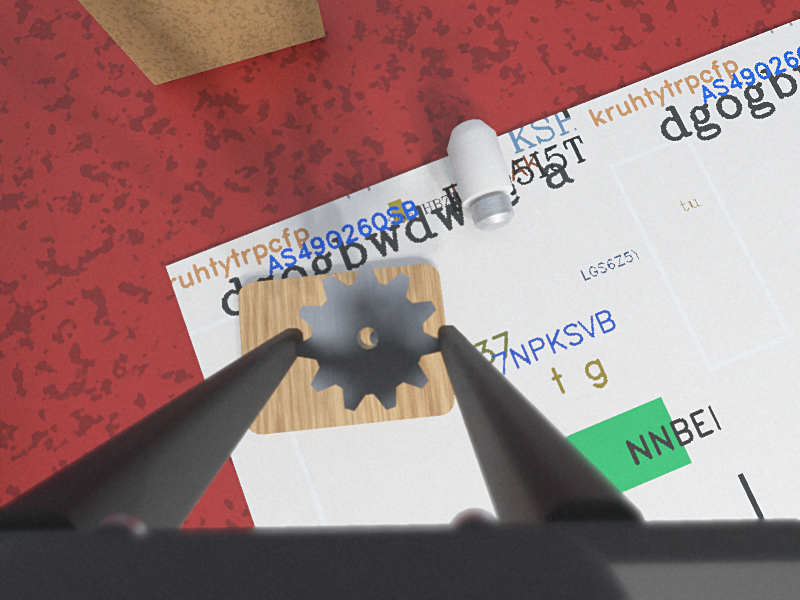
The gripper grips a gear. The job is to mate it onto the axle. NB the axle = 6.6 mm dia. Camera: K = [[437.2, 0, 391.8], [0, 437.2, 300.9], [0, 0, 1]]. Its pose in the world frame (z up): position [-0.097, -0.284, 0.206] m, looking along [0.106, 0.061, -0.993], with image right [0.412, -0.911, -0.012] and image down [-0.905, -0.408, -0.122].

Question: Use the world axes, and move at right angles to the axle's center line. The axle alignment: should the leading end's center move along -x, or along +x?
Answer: +x
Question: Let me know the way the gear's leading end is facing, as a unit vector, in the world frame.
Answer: [0.10, 0.05, -0.99]
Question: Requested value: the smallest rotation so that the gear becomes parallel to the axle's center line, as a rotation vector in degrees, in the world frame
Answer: [-3, 6, 0]
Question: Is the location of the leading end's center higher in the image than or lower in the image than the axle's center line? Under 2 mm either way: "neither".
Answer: neither
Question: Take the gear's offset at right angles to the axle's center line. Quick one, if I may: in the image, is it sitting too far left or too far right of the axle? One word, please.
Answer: left
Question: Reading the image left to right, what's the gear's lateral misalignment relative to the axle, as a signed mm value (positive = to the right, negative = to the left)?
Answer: -2.1 mm
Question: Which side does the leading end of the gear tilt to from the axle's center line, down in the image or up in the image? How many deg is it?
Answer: Up, 6.2 deg
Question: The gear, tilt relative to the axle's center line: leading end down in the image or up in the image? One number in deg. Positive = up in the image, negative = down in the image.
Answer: 6.2
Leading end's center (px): [370, 335]
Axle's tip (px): [377, 337]
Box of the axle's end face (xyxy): [369, 329, 385, 345]
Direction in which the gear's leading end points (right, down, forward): [0.01, 0.01, 1.00]
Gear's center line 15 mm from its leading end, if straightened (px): [367, 333]
